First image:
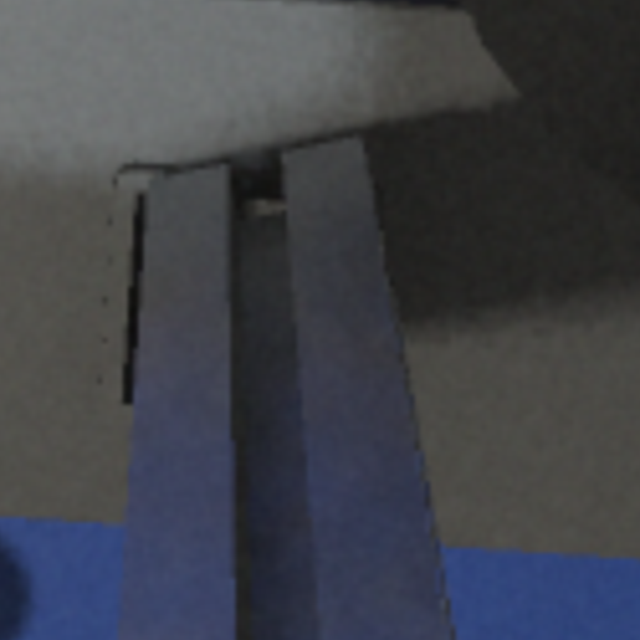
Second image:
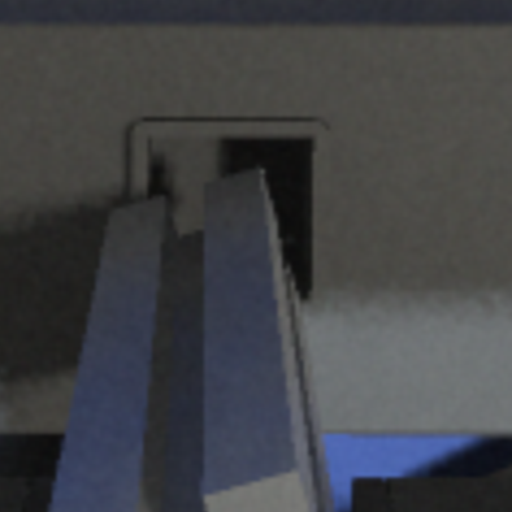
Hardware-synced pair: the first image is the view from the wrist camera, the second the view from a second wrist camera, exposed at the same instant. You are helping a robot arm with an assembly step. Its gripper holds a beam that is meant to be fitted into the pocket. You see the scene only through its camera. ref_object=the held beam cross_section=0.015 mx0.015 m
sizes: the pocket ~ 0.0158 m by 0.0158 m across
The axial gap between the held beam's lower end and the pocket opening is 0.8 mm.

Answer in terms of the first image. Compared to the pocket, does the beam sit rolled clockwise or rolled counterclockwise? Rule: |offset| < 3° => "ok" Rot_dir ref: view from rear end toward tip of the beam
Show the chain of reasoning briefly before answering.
Across its tip, its midline runs from [171, 280] to [382, 236]
Matched to the pocket, that would run from [169, 251] to [383, 265]
So it's rolled about 16° counterclockwise
Answer: Counterclockwise

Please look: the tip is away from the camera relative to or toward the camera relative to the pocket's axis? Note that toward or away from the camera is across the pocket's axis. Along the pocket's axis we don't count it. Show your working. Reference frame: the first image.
Tip at [276, 258], pocket at [240, 306]
Gap along the axis ≈ 0.8 mm
Pushed straight in, it lands at [276, 254]
Its miss has a component of 50.4 px toward the camera
Scale that way ≈ 13.43 px/mm
Offset = 50.4 / 13.43 = 3.8 mm
Answer: Toward

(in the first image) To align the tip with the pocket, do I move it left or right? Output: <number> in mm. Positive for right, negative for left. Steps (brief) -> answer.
Tip at [276, 258], pocket at [240, 306]
Gap along the axis ≈ 0.8 mm
Pushed straight in, it lands at [276, 254]
Its miss has a component of 38.1 px right
Scale that way ≈ 14.25 px/mm
Offset = 38.1 / 14.25 = 2.7 mm
Answer: -2.7

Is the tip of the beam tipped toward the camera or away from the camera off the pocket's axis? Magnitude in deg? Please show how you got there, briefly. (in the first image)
If it were straight, the beam would be seen about 19° from end-on
It's seen about 19° from end-on
Its rear end leans 19 - 19 = 0°
Answer: 0°
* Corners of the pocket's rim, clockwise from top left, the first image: [135, 192], [362, 207], [343, 418], [121, 403]
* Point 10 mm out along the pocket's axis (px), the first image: [242, 357]
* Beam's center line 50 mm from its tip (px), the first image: [296, 562]
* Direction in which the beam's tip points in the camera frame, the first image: [0.01, -0.33, 0.94]
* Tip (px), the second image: [207, 263]
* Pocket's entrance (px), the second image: [230, 219]
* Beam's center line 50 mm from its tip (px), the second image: [207, 393]
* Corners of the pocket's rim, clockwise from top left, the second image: [147, 137], [313, 137], [311, 300], [148, 300]
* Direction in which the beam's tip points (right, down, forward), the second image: [0.00, -0.32, 0.95]
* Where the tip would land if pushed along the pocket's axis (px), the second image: [207, 261]
